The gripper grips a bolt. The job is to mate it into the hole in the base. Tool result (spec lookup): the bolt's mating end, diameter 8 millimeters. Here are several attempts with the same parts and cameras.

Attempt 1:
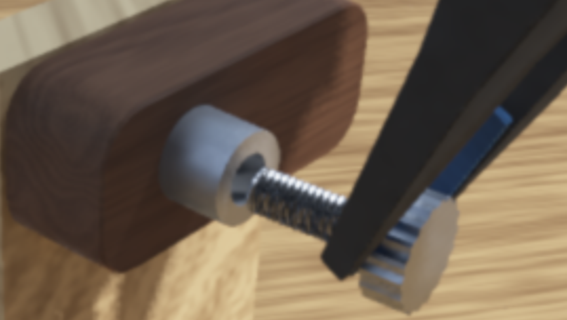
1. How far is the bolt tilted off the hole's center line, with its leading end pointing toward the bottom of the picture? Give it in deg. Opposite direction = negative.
3

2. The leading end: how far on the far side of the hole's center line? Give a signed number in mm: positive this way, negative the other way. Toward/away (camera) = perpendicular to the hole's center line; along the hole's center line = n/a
-1

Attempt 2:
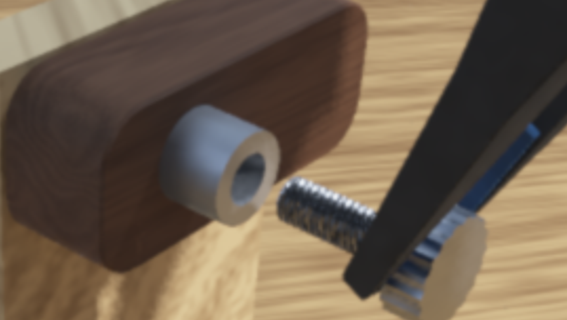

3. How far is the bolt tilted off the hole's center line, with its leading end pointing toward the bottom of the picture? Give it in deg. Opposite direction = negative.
0

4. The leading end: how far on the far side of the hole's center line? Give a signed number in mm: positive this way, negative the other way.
0

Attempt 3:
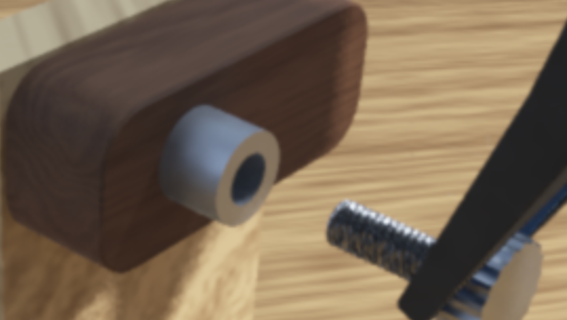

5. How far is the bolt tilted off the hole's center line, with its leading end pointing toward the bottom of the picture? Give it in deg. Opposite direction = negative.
0

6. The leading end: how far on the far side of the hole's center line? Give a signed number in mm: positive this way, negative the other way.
0

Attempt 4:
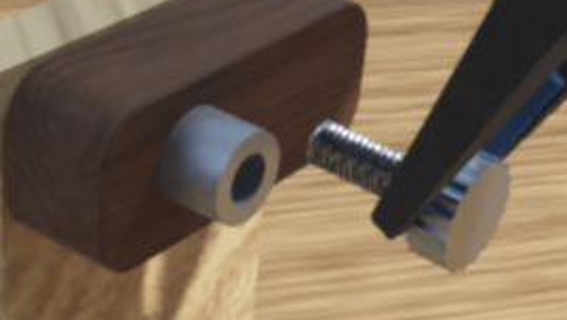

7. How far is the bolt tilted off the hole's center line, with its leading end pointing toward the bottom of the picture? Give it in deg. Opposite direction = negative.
-2

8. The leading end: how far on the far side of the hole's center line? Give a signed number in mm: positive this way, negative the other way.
9
